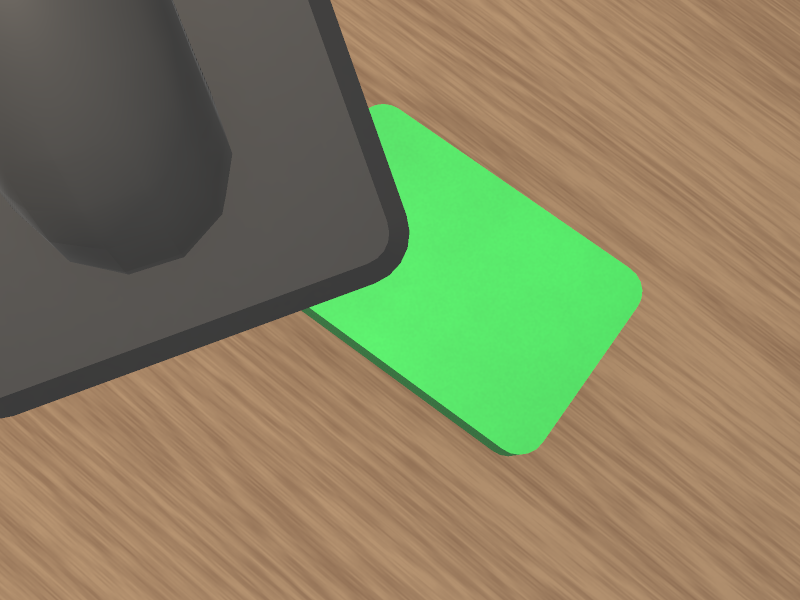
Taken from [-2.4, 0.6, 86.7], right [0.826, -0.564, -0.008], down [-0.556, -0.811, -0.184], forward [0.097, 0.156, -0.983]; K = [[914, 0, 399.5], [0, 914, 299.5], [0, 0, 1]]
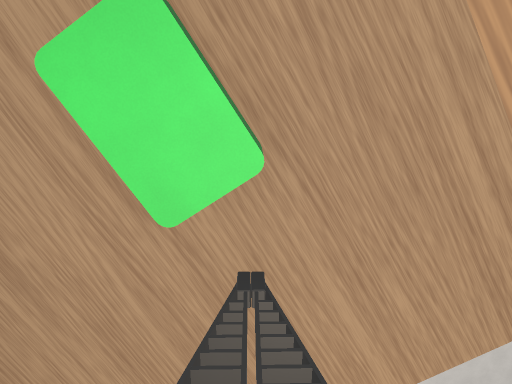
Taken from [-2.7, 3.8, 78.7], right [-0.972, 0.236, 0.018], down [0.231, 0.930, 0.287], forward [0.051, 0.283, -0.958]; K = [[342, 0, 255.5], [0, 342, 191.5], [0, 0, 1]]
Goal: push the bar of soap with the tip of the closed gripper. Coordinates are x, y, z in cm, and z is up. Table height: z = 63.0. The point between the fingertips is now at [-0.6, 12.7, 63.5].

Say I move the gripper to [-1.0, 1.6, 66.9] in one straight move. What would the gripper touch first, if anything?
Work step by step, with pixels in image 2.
Path of the gripper's tip: [250, 279] to [179, 32]
Height above the table: 0.5 cm to 3.9 cm
After 4.6 cm, a finger hits the bar of soap at [212, 201].
Answer: The bar of soap

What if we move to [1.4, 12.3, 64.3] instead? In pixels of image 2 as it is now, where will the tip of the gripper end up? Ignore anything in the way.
[208, 289]

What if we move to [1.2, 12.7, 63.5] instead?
[216, 287]
